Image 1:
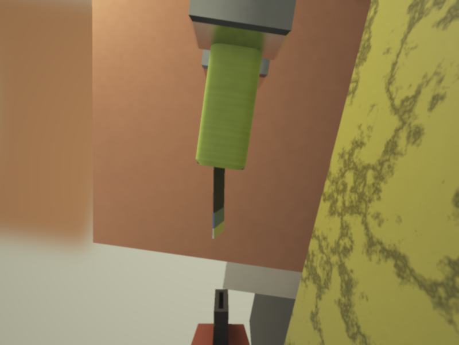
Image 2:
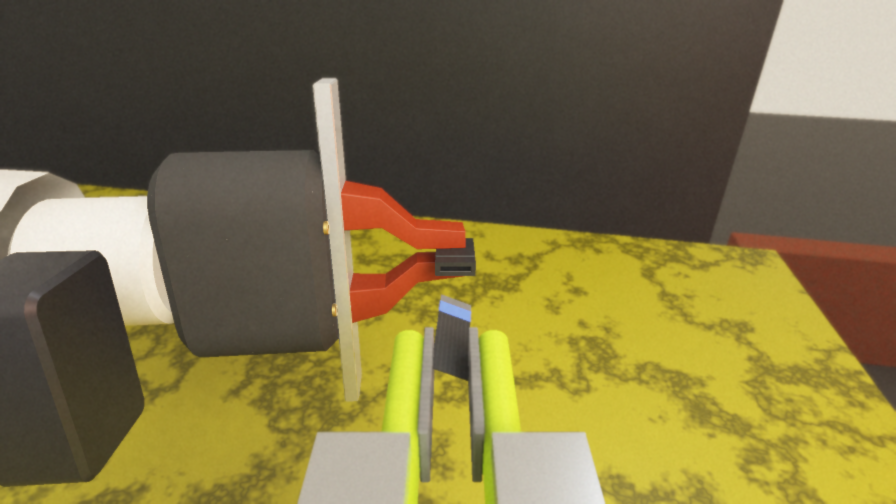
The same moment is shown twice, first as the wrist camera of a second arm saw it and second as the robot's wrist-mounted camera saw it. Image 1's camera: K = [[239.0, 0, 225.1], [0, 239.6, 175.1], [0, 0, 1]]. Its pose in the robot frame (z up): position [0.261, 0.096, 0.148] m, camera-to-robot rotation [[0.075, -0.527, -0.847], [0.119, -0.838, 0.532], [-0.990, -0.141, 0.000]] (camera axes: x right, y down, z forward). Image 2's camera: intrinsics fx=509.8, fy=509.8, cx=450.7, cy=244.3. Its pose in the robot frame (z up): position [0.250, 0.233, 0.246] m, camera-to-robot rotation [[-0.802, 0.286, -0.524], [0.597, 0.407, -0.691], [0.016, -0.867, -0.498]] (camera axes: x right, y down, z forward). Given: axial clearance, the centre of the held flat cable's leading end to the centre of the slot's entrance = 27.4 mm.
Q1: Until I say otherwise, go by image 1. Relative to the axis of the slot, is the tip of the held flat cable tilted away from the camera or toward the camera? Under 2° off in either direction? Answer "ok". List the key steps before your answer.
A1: If it were straight, the held flat cable would be seen about 72° from end-on
It's seen about 69° from end-on
Its rear end leans 72 - 69 = 3° toward the camera, so its tip points away from the camera
Answer: Away
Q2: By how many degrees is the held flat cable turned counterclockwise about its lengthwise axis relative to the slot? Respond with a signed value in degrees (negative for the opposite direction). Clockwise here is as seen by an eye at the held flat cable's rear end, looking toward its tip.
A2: -21
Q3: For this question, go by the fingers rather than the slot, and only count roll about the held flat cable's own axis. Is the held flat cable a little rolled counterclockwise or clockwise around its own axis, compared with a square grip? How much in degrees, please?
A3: Clockwise, 21°
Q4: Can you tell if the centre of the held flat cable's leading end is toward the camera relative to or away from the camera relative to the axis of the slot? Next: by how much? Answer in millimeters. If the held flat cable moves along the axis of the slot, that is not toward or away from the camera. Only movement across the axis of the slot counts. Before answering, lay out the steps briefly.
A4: Image 1: tip at (218, 234), slot at (221, 299)
Image 2: tip at (455, 300), slot at (455, 269)
Let g be the gap along the axis, d the offset away from image 1's camera, and s the offset to the right in image 1
s ≈ -1.7 mm
In image 1 it looks 23.2 mm out along the axis: 0.85 g + 0.53 d = 23.2
In image 2 it looks 0.0 mm across the axis (right is positive): 1.0 d - 0.01 s = 0.0
Solving: g = 27.3 mm, d = 0.0 mm
Answer: 0.0 mm
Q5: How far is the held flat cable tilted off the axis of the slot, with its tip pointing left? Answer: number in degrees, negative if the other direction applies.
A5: 0
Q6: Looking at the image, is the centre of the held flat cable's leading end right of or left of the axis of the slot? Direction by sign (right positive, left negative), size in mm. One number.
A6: -1.7
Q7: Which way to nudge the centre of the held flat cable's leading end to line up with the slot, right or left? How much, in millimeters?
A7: Right, 1.7 mm
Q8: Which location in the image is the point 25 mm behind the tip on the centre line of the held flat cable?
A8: (219, 171)
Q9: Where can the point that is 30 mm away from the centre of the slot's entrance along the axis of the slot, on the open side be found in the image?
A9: (222, 227)
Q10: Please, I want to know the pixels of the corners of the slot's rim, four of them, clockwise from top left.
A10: (219, 291), (223, 291), (223, 308), (219, 308)
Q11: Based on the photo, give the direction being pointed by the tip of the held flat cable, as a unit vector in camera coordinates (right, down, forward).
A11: [-0.02, 0.99, 0.13]
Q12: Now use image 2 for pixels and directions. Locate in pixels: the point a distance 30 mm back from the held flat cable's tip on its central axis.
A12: (451, 354)
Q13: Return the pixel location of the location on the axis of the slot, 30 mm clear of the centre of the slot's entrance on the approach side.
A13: (456, 309)
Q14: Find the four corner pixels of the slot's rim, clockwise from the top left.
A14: (440, 267), (470, 267), (470, 271), (440, 271)
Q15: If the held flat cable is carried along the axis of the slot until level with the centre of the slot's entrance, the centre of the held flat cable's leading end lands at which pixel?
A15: (455, 264)
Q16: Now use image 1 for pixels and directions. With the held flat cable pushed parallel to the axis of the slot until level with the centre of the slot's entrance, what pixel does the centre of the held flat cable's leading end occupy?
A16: (217, 299)
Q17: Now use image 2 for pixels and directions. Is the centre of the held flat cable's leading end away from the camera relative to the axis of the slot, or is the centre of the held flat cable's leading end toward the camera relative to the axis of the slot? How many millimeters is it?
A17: Toward, 1.7 mm
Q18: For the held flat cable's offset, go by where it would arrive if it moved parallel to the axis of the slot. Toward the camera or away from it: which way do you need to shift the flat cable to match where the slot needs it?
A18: Away
